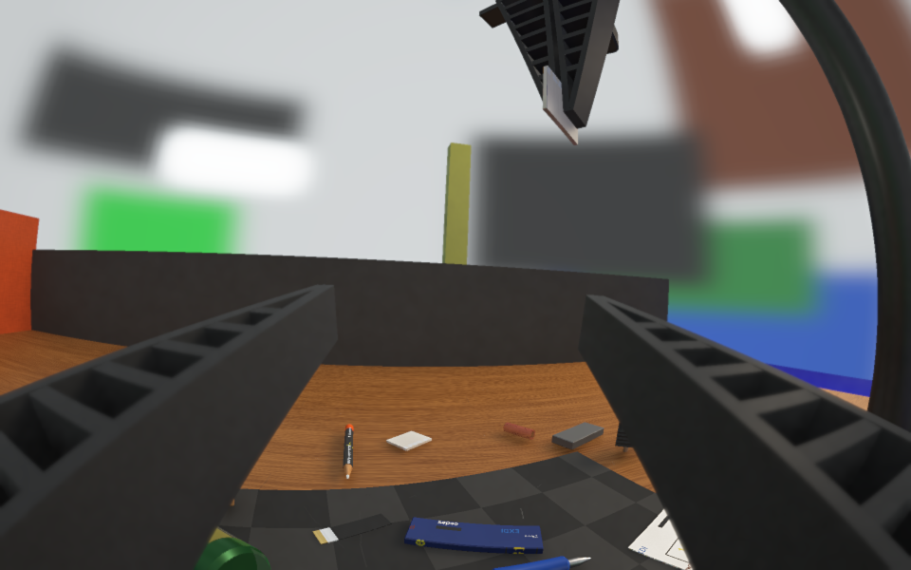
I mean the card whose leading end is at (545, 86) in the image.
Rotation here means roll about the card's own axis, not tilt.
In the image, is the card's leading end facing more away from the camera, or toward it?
Toward
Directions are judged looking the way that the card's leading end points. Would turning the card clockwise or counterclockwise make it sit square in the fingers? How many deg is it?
2 deg clockwise
